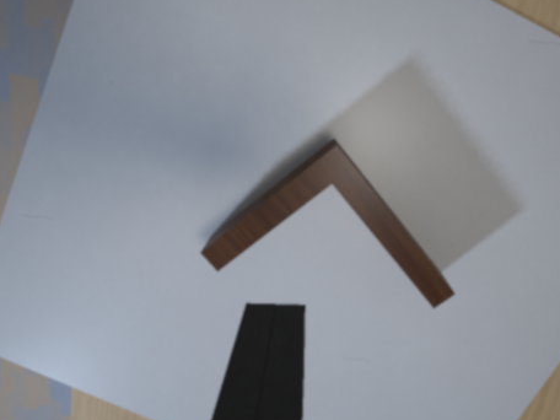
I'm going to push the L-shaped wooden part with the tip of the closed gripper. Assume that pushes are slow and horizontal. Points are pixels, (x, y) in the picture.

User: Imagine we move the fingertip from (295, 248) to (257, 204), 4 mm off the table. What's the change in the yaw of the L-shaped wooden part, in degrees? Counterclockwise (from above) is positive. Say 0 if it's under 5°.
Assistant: -17
